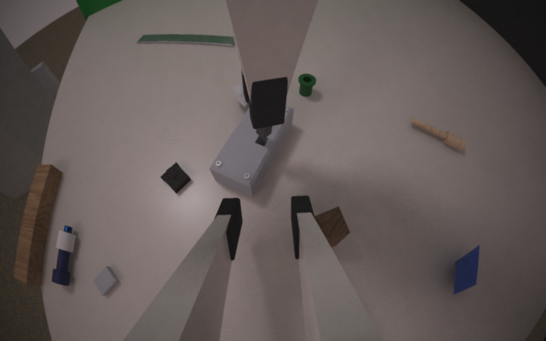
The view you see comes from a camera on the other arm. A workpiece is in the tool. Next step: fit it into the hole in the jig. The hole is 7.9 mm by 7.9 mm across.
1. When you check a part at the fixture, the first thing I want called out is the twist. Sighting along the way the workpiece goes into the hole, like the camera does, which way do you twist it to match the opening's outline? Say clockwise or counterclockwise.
counterclockwise

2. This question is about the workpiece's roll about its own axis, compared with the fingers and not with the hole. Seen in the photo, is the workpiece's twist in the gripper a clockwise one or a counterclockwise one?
It's a counterclockwise twist.

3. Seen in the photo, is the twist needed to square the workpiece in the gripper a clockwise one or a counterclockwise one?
It's a clockwise twist.

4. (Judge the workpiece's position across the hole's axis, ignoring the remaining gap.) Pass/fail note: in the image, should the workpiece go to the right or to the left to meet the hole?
To the left
